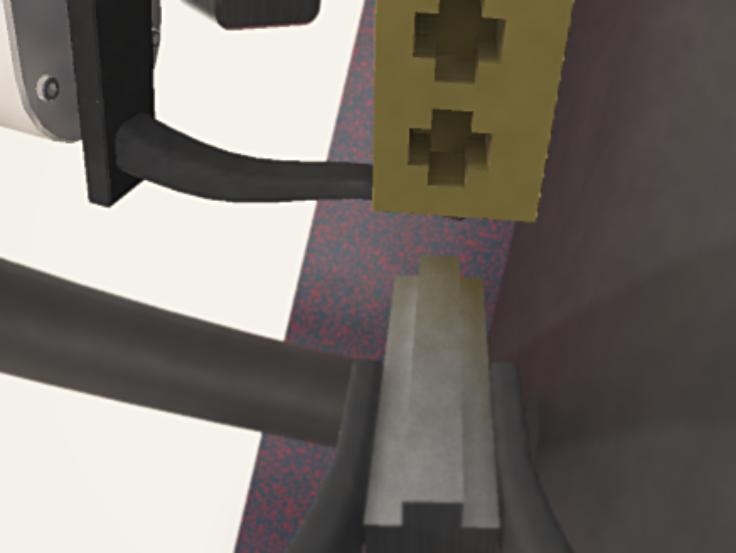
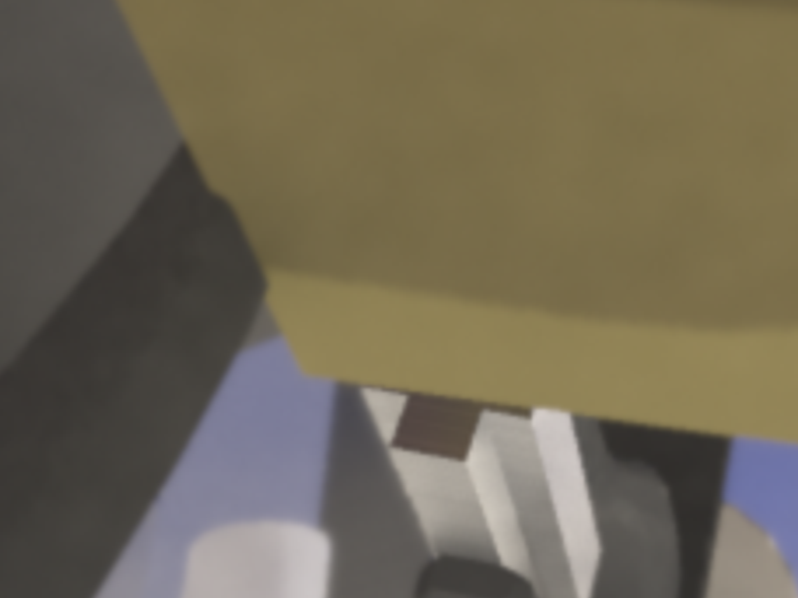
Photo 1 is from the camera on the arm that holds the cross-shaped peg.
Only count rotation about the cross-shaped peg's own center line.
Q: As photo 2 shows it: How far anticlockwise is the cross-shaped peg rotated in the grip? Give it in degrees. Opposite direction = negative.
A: 0
